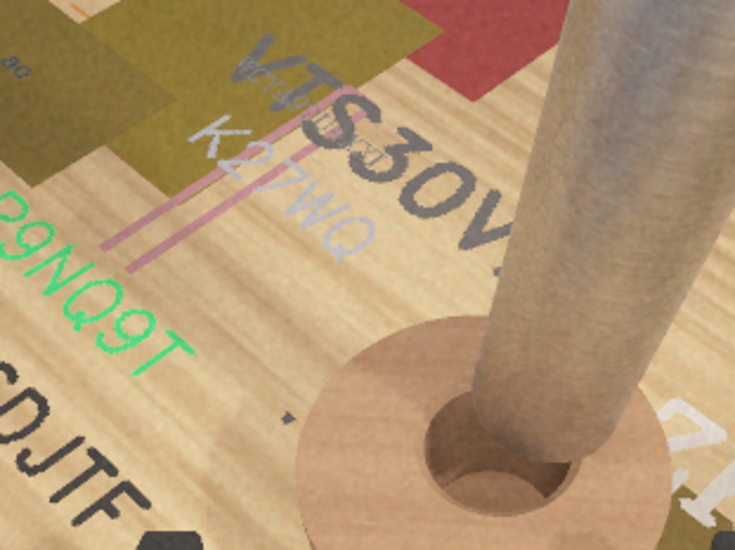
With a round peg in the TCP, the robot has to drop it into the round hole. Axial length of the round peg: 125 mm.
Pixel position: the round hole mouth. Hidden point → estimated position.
(498, 442)
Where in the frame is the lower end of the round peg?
(545, 397)
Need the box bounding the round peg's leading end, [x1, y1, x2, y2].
[471, 336, 618, 462]
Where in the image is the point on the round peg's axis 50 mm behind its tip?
(620, 206)
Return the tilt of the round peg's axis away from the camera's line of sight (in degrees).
37°
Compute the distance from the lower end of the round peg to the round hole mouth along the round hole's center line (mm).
6.0 mm
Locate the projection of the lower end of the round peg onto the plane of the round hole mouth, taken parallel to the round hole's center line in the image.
(542, 415)
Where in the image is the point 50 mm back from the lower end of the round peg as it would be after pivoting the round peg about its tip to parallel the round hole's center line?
(578, 200)
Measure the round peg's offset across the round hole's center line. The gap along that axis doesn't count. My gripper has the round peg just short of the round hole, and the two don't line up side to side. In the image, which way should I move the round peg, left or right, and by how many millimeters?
Left, 8.3 mm
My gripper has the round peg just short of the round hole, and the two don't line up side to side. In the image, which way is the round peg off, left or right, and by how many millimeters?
Right, 8.3 mm
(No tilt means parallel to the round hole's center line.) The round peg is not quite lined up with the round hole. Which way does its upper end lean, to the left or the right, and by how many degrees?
To the right, 7°
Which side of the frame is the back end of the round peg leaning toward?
Right
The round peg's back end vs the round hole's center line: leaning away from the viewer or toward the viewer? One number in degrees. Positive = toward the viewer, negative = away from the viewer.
0
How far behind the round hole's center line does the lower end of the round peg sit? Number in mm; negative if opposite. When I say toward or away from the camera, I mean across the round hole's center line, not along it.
7.9
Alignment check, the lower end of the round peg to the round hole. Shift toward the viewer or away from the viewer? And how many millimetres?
toward, 7.9 mm
